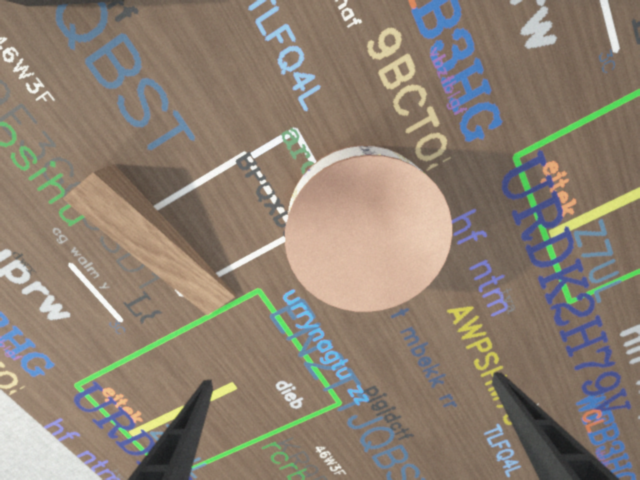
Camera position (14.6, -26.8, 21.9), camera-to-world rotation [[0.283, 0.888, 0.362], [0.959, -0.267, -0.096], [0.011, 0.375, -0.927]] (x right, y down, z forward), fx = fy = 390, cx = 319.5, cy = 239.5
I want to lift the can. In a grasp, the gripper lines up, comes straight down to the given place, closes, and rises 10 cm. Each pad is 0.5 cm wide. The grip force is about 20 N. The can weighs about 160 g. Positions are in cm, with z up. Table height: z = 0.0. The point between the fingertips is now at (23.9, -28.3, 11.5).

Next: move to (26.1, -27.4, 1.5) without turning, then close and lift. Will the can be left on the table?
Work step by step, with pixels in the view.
Open fingertips: (281, 287) and (440, 283)
Their height above the table: 1.5 cm
Way in: clear.
The fingers overlap it by 2.0 cm from their tips.
They only catch its edge, so the first finger pushes it aside.
Answer: Yes.

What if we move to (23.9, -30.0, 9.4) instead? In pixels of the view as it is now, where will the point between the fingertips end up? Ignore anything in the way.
(305, 353)

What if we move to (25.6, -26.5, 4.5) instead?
(381, 300)

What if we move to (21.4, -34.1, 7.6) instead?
(195, 301)

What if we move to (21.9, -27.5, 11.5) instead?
(360, 326)

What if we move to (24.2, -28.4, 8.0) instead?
(345, 328)

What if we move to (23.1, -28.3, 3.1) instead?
(334, 257)

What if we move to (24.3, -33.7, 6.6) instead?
(233, 339)

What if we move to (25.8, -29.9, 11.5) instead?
(322, 431)
